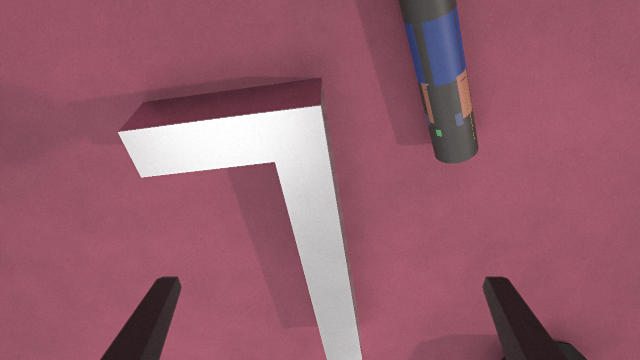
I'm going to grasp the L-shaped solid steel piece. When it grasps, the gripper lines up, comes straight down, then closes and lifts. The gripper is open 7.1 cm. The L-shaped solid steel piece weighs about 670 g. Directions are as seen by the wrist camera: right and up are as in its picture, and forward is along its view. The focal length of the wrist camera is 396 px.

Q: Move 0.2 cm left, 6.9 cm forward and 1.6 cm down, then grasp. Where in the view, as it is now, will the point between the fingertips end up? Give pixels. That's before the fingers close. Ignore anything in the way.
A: [320, 277]

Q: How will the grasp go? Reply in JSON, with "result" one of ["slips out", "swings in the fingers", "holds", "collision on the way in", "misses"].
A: {"result": "misses"}

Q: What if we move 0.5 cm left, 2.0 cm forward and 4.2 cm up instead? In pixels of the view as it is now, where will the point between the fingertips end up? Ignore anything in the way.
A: [309, 114]

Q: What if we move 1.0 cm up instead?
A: [330, 240]

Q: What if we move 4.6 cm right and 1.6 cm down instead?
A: [528, 350]

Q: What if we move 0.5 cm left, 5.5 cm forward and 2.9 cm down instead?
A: [313, 321]

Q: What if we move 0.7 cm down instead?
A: [330, 311]

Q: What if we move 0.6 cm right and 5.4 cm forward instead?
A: [343, 243]
